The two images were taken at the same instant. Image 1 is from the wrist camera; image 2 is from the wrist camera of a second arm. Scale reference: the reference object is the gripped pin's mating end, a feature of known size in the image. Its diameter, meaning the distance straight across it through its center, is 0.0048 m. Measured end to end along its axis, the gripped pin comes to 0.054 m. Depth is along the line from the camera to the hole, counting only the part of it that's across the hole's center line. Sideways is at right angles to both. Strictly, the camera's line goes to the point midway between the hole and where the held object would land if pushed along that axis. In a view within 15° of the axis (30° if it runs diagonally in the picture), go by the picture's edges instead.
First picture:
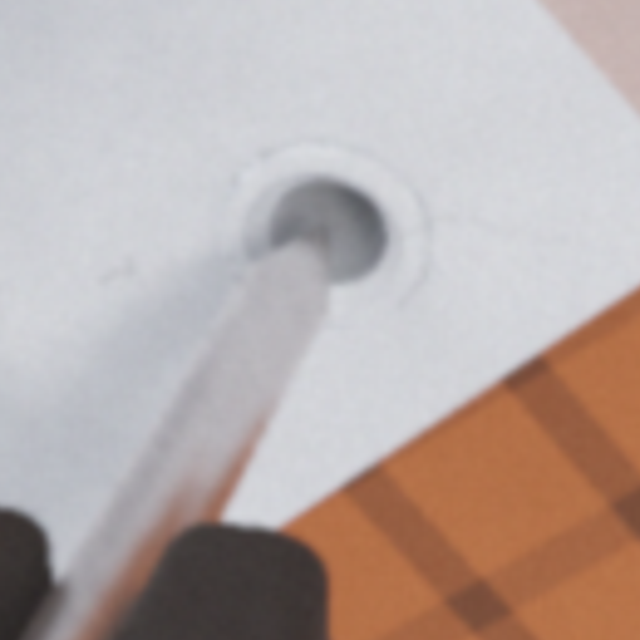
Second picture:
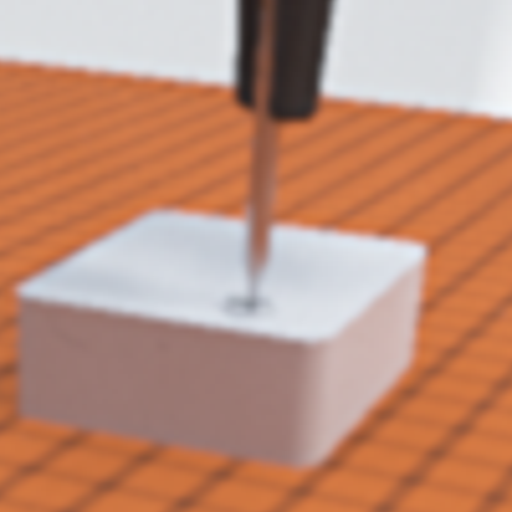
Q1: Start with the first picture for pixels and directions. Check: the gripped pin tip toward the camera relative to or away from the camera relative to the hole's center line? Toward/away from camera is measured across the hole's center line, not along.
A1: toward
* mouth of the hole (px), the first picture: (322, 243)
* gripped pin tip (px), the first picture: (322, 230)
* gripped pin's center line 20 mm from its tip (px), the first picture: (202, 442)
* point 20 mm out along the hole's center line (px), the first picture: (204, 455)
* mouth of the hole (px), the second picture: (248, 301)
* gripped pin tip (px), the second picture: (253, 300)
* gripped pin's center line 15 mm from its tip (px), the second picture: (260, 213)
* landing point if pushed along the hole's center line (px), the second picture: (253, 301)
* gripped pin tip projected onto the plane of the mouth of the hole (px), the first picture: (323, 229)
